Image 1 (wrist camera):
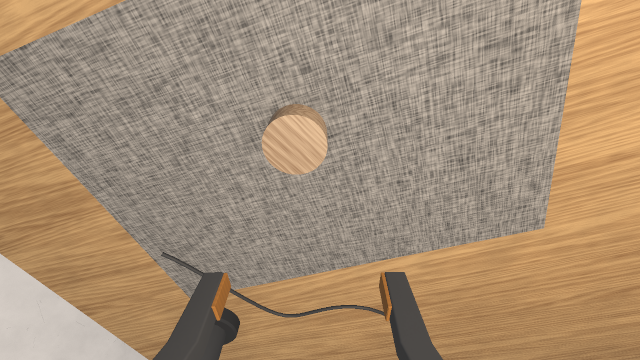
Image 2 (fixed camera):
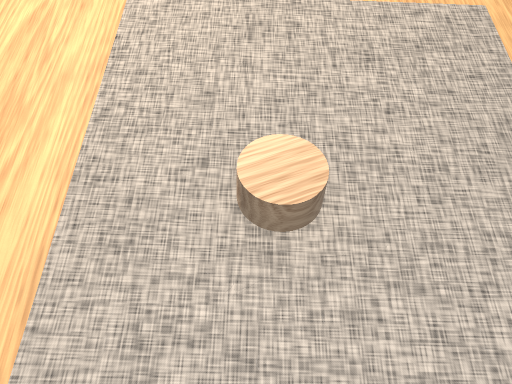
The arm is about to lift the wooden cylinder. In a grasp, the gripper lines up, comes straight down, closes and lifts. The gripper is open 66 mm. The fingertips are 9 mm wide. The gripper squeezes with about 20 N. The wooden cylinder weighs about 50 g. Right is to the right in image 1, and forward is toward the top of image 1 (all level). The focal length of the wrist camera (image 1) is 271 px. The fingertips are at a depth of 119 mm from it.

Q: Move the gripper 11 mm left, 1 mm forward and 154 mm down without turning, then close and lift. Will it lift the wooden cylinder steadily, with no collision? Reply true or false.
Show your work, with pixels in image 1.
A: Open fingertips: (267, 136) and (339, 135)
Their height above the table: 21 mm
Way in: a finger hits the wooden cylinder at (265, 144).
Answer: false
